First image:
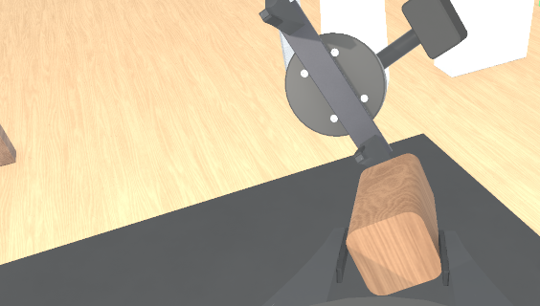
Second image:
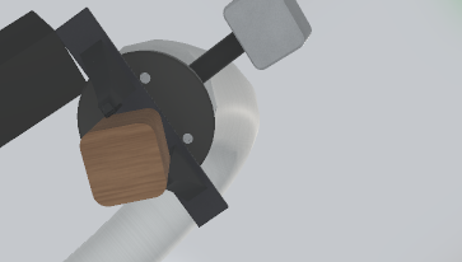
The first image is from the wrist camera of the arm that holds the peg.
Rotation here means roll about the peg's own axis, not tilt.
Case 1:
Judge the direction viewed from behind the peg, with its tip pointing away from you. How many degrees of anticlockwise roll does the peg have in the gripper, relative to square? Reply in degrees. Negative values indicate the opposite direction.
23.5

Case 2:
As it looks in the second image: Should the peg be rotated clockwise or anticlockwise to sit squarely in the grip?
anticlockwise
